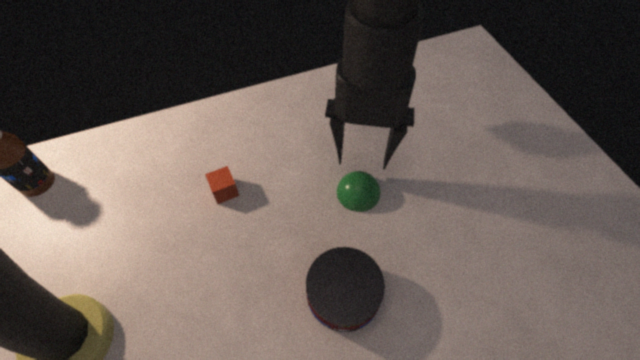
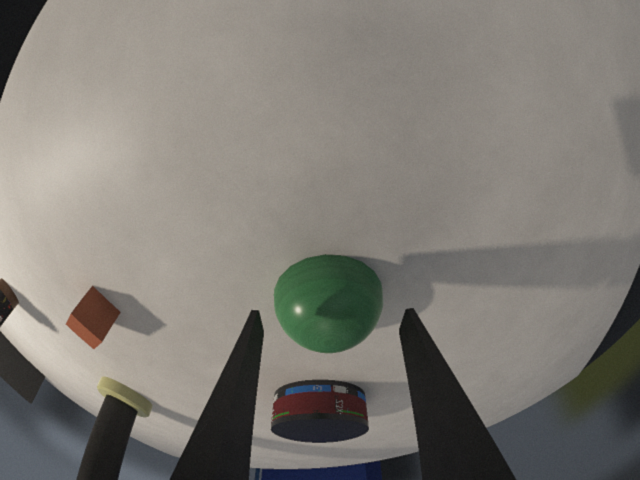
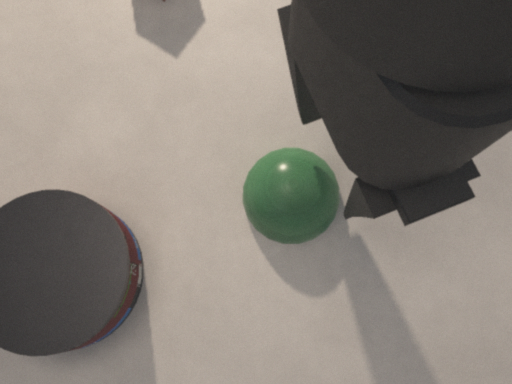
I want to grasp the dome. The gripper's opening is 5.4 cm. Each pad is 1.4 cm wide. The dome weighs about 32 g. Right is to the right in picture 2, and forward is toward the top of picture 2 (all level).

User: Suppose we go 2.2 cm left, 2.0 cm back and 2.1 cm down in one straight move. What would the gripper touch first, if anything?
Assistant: The dome
